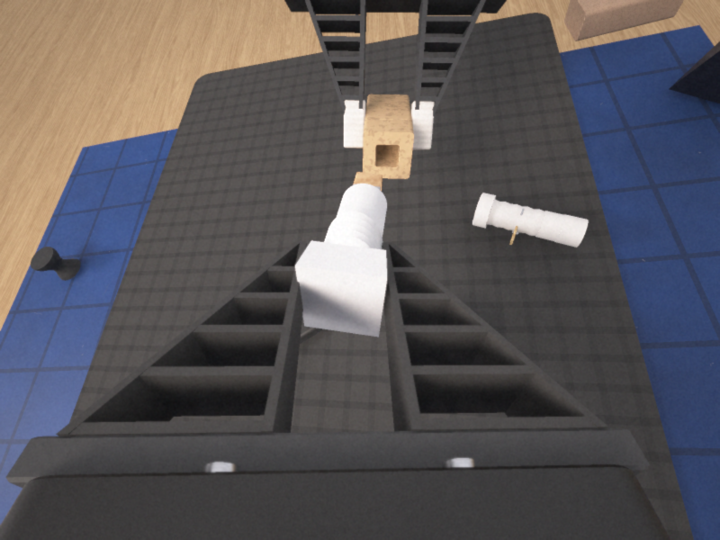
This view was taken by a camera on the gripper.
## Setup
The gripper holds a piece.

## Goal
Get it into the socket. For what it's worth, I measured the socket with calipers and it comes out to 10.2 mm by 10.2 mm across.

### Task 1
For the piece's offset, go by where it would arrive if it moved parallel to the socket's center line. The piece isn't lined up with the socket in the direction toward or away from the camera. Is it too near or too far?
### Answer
Too near
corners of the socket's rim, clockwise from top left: (375, 144), (399, 145), (398, 167), (375, 166)
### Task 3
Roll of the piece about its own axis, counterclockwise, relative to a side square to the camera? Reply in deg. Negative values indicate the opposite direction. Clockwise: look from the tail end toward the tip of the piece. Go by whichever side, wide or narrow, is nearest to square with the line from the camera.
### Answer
8
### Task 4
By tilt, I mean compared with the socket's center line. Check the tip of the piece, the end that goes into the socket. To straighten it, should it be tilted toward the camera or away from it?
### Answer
Away from it
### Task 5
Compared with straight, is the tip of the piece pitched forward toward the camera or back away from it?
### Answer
The tip is pitched forward toward the camera.
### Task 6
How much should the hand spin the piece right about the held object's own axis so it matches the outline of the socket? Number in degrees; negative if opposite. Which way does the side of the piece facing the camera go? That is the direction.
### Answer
-2
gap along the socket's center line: 30.3 mm
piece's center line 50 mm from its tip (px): (345, 287)
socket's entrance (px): (387, 156)
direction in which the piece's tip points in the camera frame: [0.15, -0.72, 0.68]
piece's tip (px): (369, 184)
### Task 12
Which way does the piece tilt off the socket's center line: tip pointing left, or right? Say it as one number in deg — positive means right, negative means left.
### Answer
5
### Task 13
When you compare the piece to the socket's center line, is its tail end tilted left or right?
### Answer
left
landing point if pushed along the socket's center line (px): (371, 147)
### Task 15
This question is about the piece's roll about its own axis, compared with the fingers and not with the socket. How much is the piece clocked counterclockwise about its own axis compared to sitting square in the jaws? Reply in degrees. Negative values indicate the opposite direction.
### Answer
0
